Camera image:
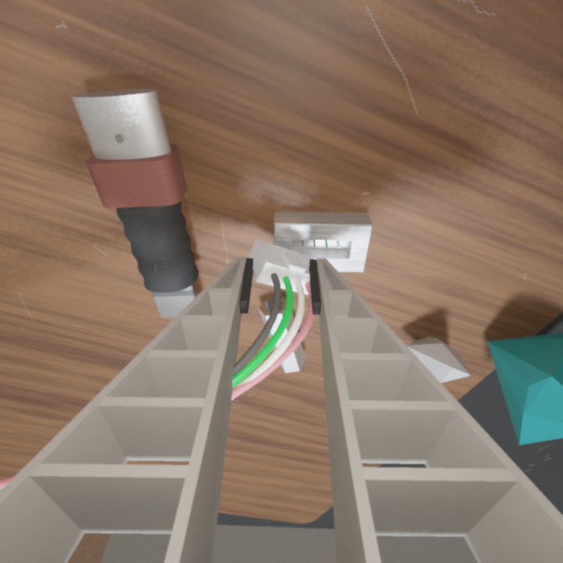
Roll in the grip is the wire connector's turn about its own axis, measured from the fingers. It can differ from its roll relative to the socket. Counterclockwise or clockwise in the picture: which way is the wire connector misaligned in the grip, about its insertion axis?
clockwise
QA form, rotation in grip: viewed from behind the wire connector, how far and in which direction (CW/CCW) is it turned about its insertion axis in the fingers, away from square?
28° CW
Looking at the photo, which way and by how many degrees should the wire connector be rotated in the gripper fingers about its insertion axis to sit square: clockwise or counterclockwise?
counterclockwise, 28°
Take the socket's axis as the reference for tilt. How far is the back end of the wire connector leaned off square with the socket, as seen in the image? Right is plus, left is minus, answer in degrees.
18°
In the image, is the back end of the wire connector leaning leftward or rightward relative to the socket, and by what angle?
Rightward, 18°
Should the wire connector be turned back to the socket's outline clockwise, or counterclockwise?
counterclockwise
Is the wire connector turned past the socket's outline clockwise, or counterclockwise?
clockwise
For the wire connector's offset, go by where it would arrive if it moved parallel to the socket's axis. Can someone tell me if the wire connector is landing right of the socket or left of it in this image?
It's landing left of it.
